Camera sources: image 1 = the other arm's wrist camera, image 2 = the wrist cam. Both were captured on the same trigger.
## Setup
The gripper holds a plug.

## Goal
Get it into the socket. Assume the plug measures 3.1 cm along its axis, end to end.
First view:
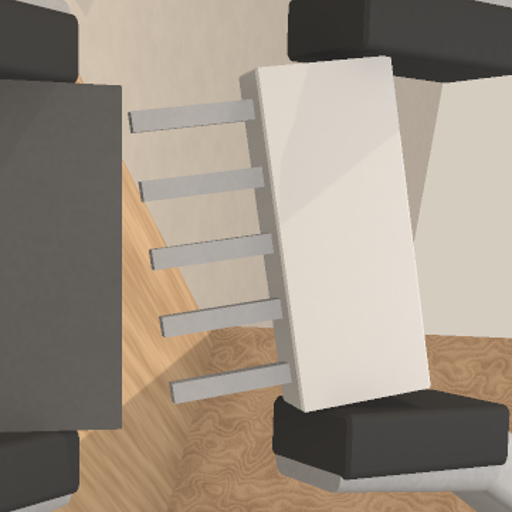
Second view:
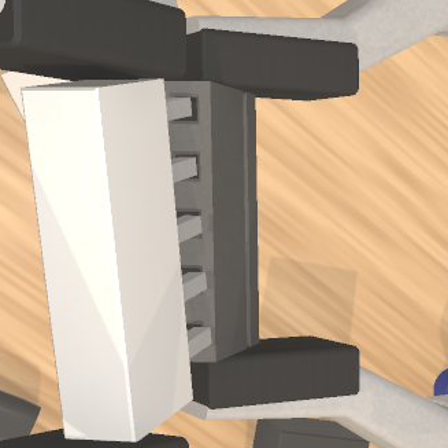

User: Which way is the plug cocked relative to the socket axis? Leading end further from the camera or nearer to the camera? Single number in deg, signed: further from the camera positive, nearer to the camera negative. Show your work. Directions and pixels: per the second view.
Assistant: Leading end at x=193, y=224
30 mm back along its center line: x=84, y=270
If it were straight, that would be at x=103, y=230
The difference has a component of 25.0 px further from the camera
At about 8.53 px/mm, that's 25.0 / 8.53 = 2.9 mm
Its tail end leans asin(2.9 / 30) = 6° that way, so its leading end points nearer to the camera
Answer: -6
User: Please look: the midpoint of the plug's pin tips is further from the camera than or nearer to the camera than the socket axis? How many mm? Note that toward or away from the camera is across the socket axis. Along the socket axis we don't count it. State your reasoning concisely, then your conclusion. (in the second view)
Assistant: The second view: leading end at x=193, y=224, socket at x=186, y=223
The first view: leading end at x=151, y=259, socket at x=120, y=258
Let g be the gap along the axis, d the offset away from the second view's camera, and s the offset downward in the second view
s ≈ 0.1 mm
In the second view it looks -0.8 mm out along the axis: 0.33 g + 0.94 d = -0.8
In the first view it looks 3.6 mm out along the axis: 1.0 g - 0.04 d + 0.01 s = 3.6
Solving: g = 3.5 mm, d = -2.1 mm
Answer: 2.1 mm nearer
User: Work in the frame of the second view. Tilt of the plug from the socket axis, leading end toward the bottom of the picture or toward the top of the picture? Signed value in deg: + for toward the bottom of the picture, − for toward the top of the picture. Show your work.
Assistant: Leading end at x=193, y=224
30 mm back along its center line: x=84, y=270
If it were straight, that would be at x=103, y=230
The difference has a component of 38.8 px toward the bottom of the picture
At about 8.84 px/mm, that's 38.8 / 8.84 = 4.4 mm
Its tail end leans asin(4.4 / 30) = 8° that way, so its leading end points toward the top of the picture
Answer: -8
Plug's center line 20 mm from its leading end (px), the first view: x=314, y=236
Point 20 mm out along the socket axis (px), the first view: x=287, y=260
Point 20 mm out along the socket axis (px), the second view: x=131, y=227
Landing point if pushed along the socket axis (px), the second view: x=201, y=223
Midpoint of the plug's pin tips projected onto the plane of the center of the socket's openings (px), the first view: x=121, y=259
